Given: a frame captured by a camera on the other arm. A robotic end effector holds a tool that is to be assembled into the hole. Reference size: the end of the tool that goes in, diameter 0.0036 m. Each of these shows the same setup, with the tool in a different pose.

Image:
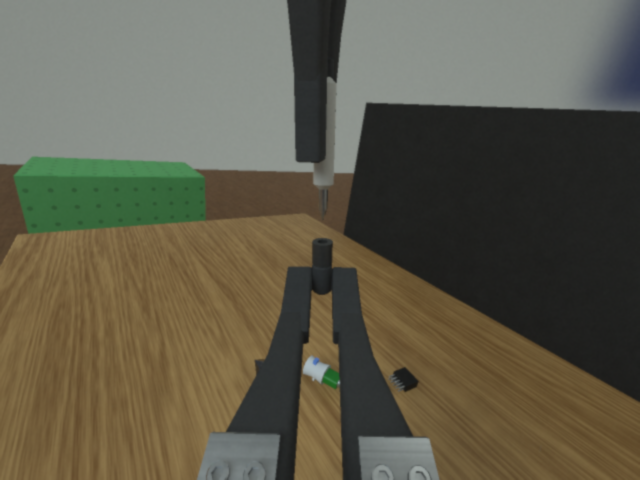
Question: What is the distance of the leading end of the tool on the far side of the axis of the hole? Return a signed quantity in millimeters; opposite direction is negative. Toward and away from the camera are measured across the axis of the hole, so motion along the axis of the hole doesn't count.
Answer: 0.0

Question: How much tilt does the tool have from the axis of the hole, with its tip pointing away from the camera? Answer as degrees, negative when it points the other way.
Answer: 0.0

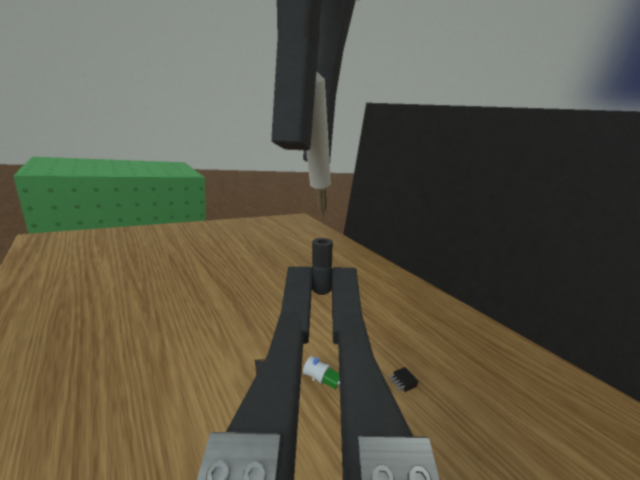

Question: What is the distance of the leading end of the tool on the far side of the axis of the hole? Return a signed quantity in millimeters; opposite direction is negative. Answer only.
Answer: 0.1

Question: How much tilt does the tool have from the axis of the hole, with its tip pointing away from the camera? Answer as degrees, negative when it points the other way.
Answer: 17.5

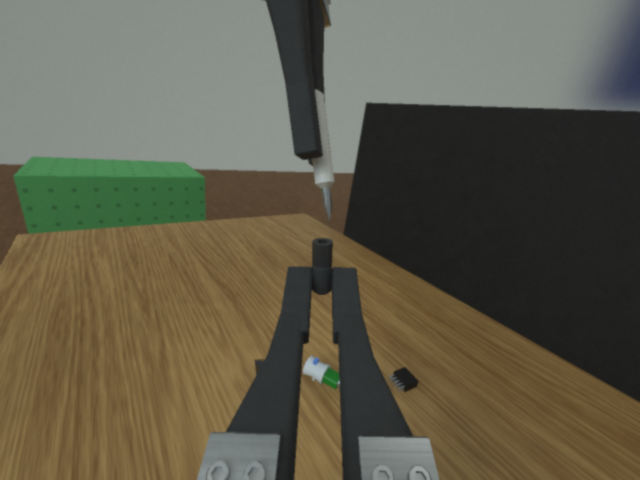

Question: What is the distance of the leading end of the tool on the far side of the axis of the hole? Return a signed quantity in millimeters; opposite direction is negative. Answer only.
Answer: -0.4

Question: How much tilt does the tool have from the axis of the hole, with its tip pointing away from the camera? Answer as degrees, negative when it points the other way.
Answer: -18.3

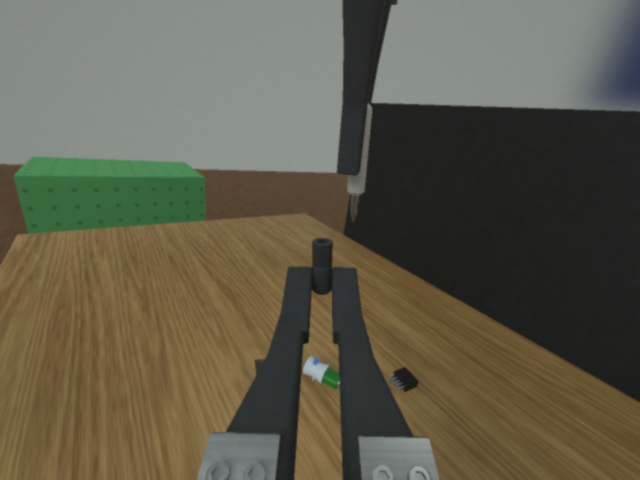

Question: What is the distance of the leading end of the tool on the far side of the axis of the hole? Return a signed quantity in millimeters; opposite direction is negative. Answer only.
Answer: 19.0

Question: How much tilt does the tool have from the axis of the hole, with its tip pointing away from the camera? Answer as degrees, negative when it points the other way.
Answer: 2.6

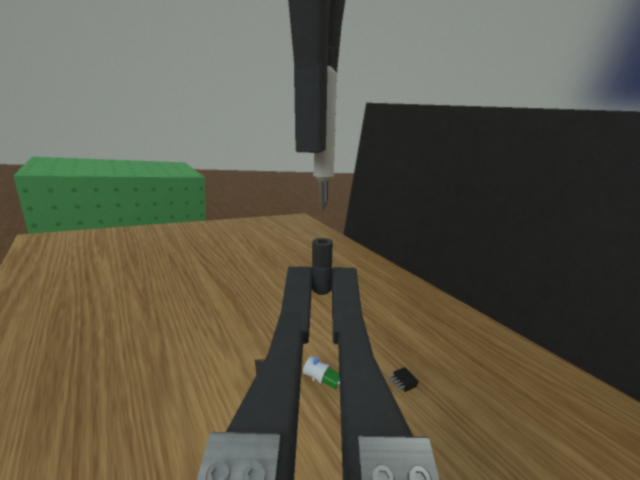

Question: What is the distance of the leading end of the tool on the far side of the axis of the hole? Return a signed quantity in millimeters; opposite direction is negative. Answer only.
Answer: 0.1

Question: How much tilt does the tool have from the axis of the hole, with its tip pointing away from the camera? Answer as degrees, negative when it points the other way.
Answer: -0.1

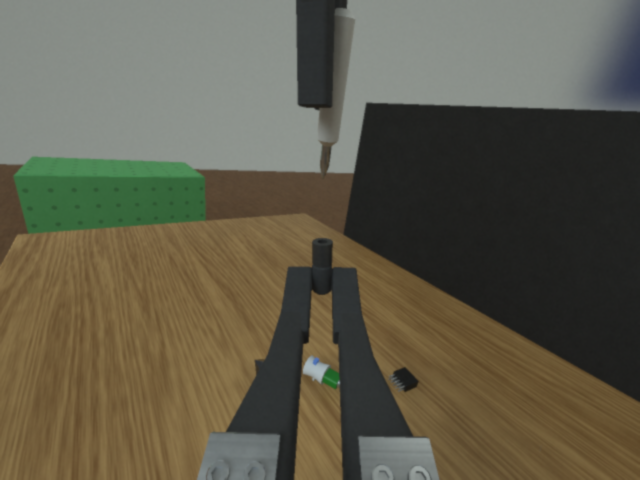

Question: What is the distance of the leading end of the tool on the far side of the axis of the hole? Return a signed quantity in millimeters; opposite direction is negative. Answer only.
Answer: -1.4

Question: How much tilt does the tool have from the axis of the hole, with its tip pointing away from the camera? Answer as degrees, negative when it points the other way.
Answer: 11.2

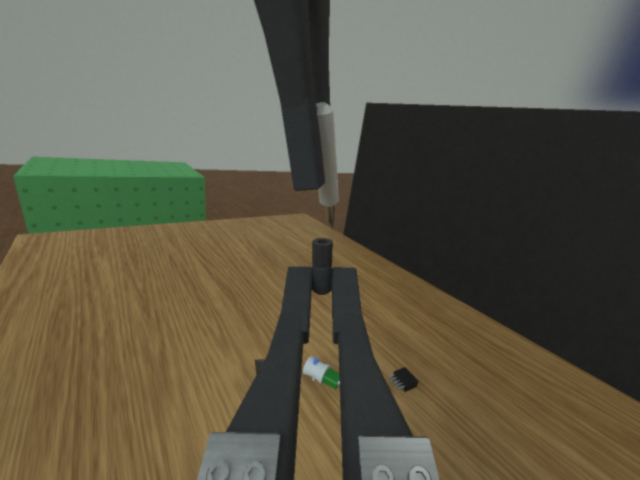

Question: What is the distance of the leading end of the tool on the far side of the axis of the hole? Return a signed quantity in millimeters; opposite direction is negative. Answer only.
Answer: 5.6

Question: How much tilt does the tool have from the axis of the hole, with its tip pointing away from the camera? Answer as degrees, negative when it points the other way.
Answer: 20.0
